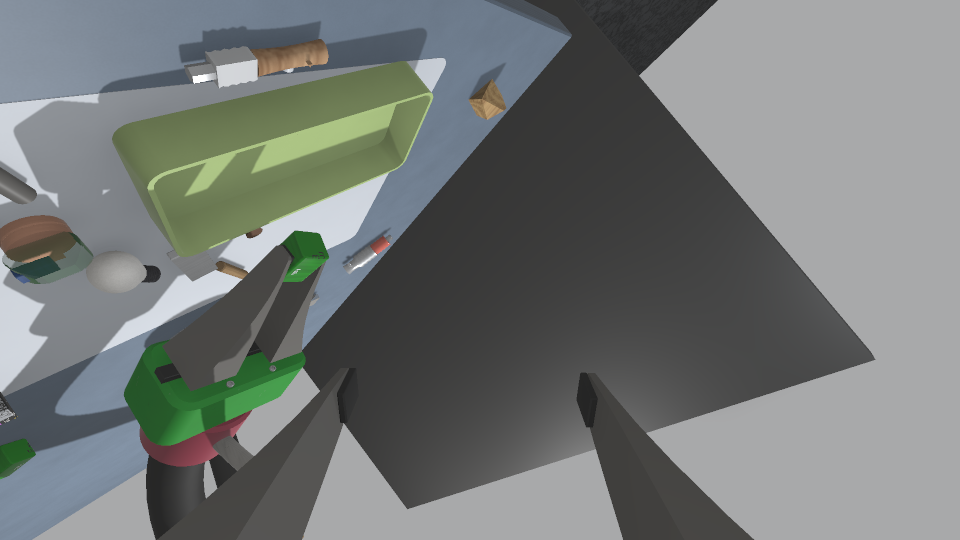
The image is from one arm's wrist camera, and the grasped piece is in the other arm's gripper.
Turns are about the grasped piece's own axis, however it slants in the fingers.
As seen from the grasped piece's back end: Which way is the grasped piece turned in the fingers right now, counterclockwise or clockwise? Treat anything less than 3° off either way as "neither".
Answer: counterclockwise
